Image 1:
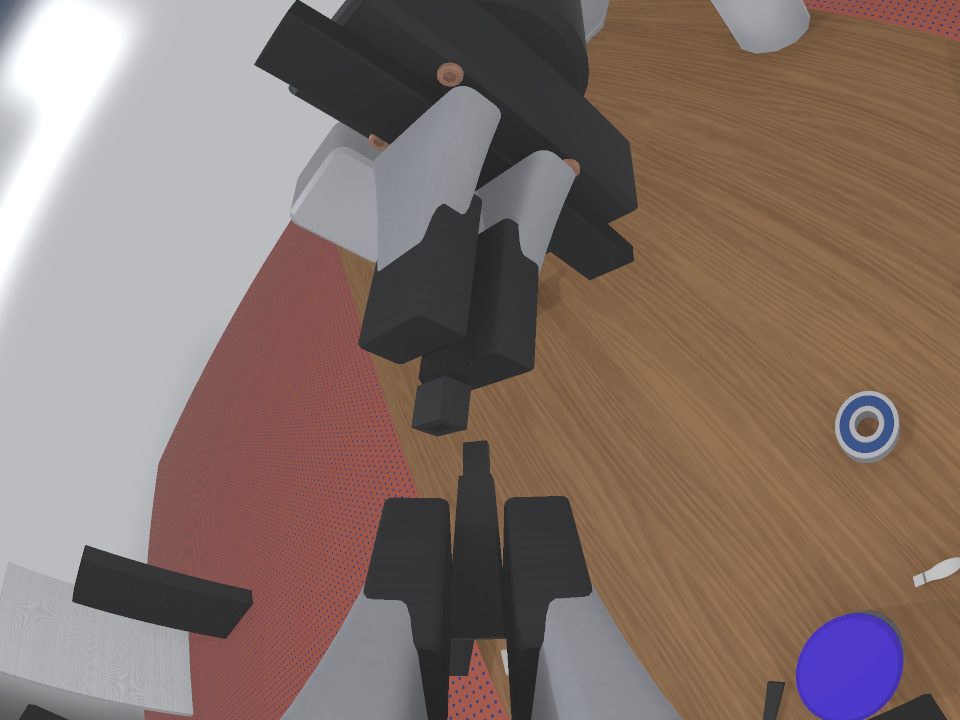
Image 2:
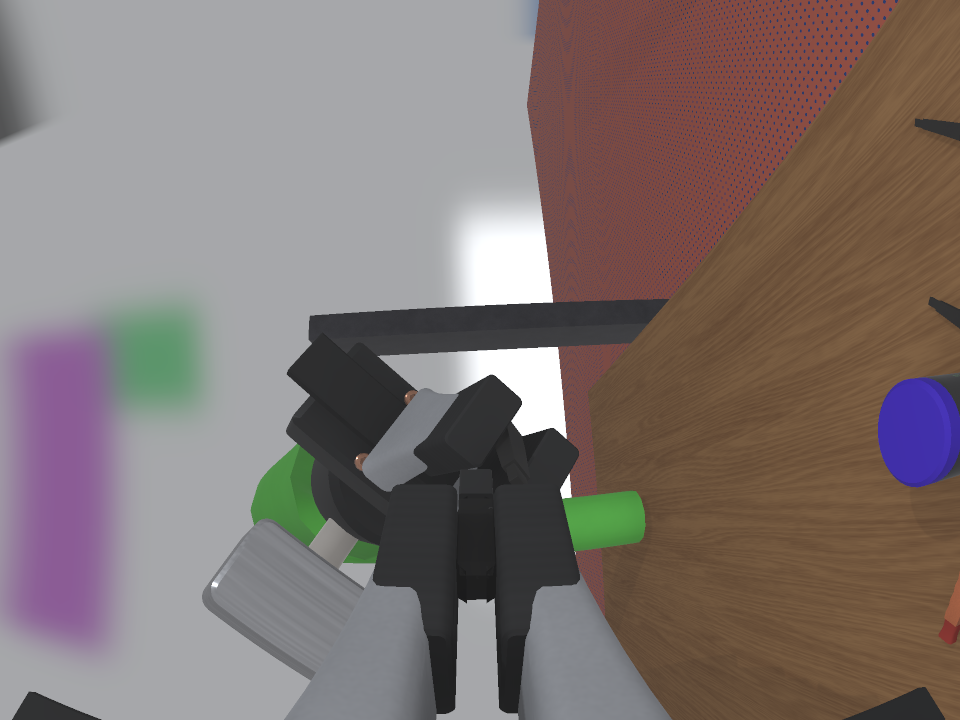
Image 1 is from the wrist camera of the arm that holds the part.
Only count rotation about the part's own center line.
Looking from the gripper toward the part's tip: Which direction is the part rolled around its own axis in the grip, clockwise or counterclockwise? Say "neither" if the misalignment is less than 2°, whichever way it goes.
Counterclockwise
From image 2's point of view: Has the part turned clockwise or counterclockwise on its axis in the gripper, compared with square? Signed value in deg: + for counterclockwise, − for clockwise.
-12
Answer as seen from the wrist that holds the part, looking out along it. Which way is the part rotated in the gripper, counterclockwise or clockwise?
Counterclockwise
